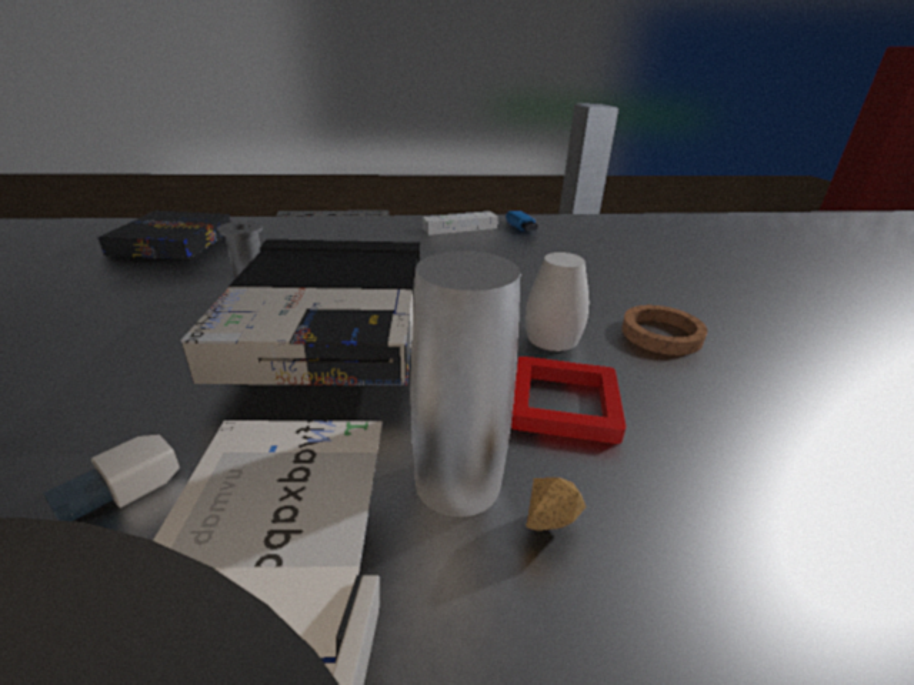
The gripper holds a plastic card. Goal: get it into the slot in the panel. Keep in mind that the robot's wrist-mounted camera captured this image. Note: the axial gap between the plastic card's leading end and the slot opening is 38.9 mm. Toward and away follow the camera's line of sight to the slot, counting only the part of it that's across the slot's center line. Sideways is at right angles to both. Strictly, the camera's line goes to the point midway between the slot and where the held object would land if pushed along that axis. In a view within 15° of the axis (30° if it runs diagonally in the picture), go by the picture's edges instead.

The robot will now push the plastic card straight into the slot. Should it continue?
Yes. It's lined up and straight, so guide it straight in.
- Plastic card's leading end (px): (304, 422)
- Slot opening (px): (326, 360)
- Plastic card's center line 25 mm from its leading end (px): (284, 475)
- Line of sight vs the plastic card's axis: 42°
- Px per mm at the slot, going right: 2.5
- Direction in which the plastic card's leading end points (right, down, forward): [-0.03, -0.51, 0.86]
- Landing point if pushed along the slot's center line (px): (326, 361)
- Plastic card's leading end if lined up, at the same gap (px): (303, 421)
